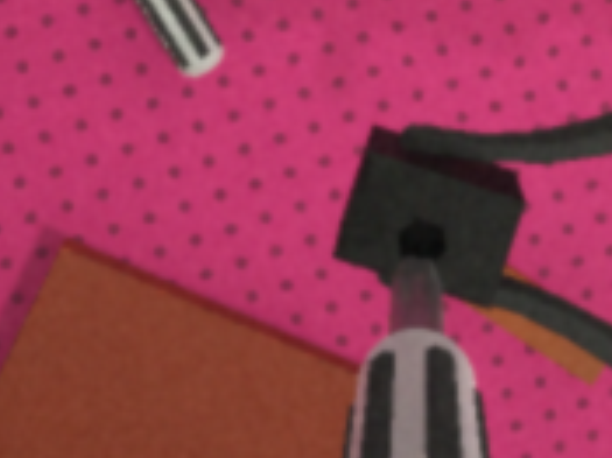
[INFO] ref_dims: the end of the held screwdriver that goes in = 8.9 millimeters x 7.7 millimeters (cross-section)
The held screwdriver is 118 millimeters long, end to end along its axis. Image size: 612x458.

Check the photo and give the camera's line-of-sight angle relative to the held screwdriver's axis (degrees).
18.7°
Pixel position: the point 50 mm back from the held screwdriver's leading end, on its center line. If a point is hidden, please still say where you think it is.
[416, 402]
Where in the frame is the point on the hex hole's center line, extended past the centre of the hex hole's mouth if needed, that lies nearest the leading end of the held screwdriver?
[421, 260]
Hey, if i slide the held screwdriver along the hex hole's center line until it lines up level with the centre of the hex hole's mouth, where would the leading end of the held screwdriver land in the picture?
[416, 261]
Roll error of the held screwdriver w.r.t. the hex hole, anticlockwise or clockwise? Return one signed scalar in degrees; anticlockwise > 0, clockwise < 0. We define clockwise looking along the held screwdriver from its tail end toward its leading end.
17.0
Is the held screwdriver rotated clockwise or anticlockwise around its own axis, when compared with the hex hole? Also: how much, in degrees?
Anticlockwise, 17.0°
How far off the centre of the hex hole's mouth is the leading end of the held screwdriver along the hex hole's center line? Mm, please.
9.2 mm
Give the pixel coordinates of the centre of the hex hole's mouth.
[421, 244]
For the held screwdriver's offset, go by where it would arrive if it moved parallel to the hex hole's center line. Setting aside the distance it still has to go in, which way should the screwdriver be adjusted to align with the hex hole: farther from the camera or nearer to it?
Nearer
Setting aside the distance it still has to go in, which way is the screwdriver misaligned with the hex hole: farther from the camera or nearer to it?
Farther
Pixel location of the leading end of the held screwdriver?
[416, 278]
